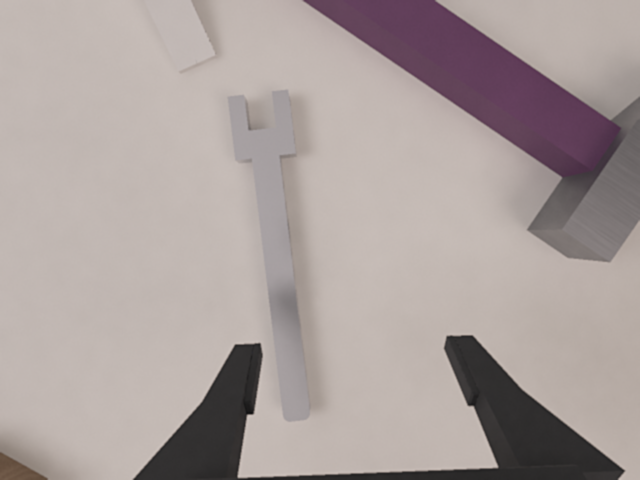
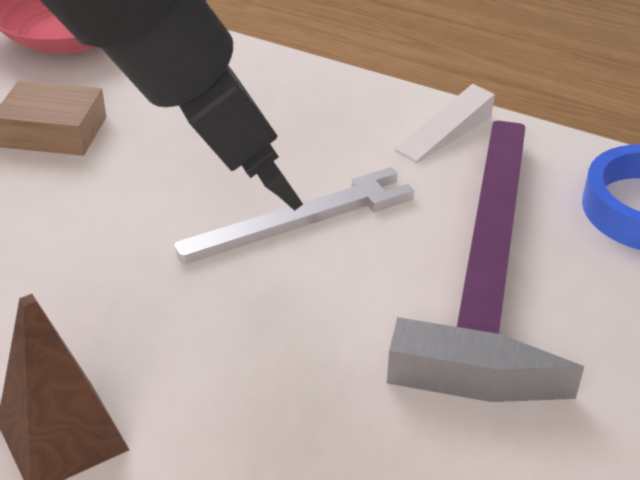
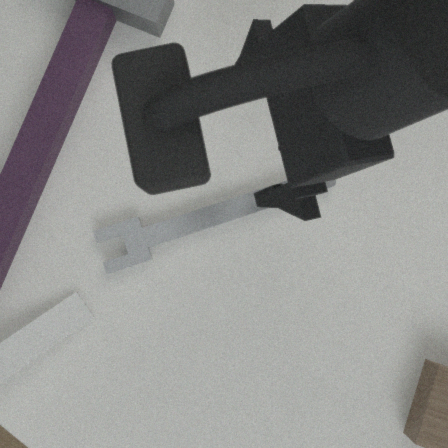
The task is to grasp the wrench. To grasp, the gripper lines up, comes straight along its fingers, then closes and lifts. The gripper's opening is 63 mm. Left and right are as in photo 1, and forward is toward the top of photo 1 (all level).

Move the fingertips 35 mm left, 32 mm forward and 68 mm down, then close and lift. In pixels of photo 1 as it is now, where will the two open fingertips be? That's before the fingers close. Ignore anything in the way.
[218, 246] and [334, 242]

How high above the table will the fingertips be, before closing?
6 mm

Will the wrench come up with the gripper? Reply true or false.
true

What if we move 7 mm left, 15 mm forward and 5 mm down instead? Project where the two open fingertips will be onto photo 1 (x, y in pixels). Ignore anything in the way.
[245, 303] and [420, 296]

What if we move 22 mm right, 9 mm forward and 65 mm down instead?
[323, 290] and [441, 286]
